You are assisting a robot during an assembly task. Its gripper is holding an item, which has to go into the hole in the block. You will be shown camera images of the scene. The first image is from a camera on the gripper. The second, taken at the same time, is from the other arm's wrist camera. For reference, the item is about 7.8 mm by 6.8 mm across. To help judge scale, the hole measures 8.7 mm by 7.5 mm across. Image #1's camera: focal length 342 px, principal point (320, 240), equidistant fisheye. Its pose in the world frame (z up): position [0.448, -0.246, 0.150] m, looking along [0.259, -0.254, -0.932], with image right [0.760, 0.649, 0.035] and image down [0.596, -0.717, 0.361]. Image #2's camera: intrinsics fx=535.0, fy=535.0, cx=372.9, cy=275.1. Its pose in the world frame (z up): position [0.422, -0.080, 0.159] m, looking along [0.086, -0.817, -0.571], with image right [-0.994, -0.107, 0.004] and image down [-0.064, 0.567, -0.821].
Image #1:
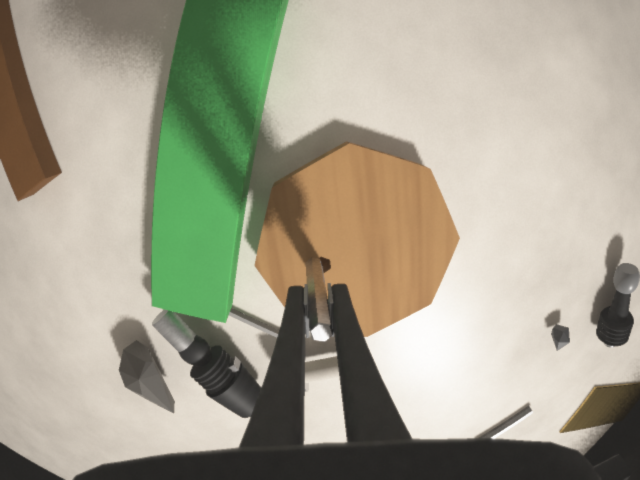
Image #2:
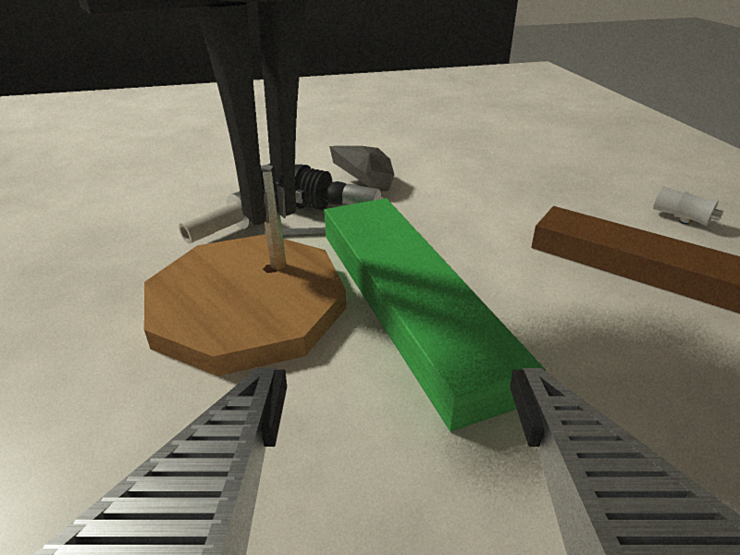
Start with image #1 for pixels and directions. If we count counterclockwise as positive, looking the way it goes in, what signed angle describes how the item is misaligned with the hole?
8.0°
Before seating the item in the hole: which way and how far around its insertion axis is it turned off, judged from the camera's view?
counterclockwise 8.0°
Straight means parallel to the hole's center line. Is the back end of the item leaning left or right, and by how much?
Right, 1.6°
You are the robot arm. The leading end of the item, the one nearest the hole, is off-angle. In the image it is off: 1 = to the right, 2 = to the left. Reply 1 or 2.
2
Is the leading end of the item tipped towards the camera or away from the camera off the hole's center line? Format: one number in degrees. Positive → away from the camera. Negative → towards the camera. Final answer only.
+1.3
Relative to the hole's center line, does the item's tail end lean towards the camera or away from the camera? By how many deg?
Towards, 1.3°
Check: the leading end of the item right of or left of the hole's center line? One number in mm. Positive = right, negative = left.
-4
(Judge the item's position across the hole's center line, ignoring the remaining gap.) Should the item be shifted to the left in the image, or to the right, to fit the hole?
It should be shifted to the right.
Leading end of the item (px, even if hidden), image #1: (313, 264)
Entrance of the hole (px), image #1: (322, 265)
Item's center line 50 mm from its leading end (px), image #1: (321, 327)
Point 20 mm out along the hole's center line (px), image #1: (324, 286)
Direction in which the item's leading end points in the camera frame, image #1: [-0.06, -0.34, 0.94]
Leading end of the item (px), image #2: (278, 266)
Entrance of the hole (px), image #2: (271, 268)
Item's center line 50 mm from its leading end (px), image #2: (266, 174)
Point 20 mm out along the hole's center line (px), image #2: (266, 233)
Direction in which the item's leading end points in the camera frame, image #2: [0.00, 0.80, 0.60]
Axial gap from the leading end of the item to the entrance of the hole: 0 mm
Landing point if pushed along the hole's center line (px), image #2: (278, 266)
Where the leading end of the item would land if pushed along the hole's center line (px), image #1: (313, 264)
